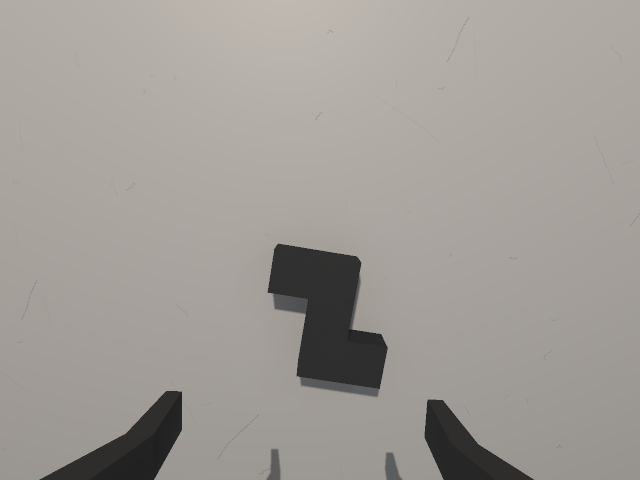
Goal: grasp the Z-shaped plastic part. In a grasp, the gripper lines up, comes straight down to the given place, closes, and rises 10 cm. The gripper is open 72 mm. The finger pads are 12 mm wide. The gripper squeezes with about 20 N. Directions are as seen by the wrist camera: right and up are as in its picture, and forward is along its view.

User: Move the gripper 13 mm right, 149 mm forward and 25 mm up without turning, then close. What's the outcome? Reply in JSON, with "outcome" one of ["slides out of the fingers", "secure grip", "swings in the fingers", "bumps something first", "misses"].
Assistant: {"outcome": "bumps something first"}

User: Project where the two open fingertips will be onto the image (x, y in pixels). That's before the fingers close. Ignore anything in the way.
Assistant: (279, 276) and (383, 280)

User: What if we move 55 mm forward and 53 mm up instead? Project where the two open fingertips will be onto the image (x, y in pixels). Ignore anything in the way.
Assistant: (228, 232) and (390, 239)

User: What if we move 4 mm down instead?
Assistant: (182, 424) and (425, 431)

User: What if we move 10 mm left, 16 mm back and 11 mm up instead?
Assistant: (116, 398) and (402, 407)

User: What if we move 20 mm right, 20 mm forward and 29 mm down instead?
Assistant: (261, 467) and (467, 473)

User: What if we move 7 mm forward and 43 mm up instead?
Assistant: (190, 261) and (419, 270)

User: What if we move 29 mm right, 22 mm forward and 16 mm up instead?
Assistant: (286, 336) and (489, 344)

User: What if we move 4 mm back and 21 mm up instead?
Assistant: (177, 342) and (429, 351)
